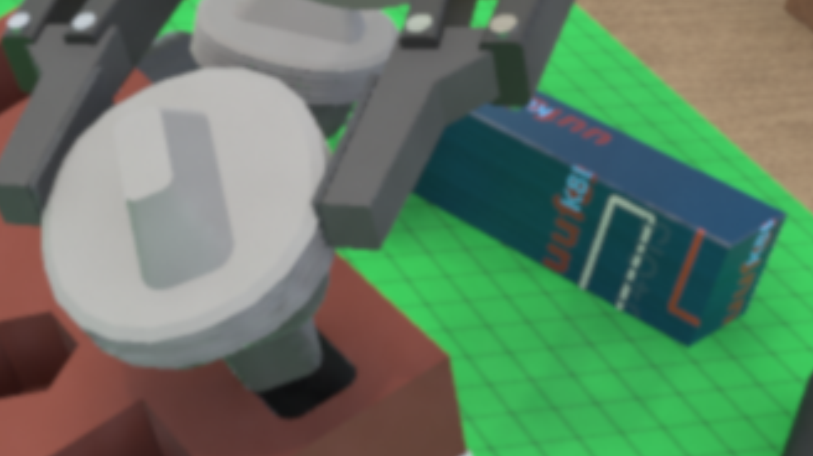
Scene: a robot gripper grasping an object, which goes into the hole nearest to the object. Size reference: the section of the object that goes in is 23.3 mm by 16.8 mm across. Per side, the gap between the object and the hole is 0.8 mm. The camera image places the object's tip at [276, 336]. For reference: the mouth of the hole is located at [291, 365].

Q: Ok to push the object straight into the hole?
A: No. Tilt the object's tail end 11° to the right and 9° away from the viewer, pivoting on its tip. Twist it 26° anticlockwise, as seen from its tail end. Move the object 1.2 mm to the right and 3.3 mm toward the viewer. Then guide it straight in.
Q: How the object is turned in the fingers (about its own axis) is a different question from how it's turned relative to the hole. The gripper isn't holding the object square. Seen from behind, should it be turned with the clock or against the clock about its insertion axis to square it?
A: It should be turned with the clock.
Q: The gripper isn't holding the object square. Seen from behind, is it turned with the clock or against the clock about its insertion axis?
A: It's turned against the clock.
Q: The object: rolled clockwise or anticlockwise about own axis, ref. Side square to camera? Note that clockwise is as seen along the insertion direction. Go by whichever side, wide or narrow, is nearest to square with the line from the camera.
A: Clockwise
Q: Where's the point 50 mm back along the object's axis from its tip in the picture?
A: [181, 206]
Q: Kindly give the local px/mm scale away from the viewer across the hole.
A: 3.6
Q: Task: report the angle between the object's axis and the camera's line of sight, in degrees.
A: 36°
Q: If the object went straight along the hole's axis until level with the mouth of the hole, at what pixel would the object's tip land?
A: [281, 356]
